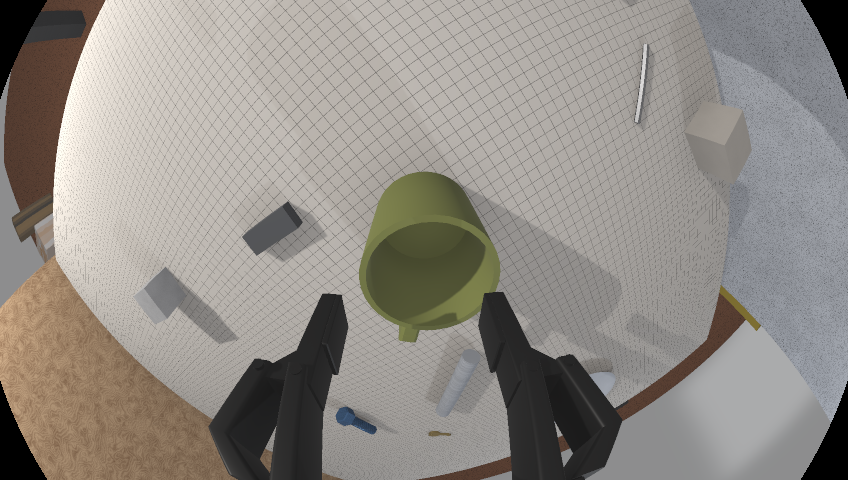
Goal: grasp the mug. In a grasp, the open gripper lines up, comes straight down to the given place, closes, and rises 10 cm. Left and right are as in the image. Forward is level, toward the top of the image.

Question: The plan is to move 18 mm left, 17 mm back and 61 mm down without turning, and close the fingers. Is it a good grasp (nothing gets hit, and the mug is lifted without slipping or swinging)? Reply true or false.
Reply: false

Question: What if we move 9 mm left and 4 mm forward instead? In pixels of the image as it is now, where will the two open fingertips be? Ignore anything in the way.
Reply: (325, 303) and (462, 303)

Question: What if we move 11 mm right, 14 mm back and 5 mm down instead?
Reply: (373, 324) and (496, 321)

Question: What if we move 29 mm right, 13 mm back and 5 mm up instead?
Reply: (407, 337) and (533, 330)

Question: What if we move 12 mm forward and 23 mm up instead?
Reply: (329, 329) and (496, 327)
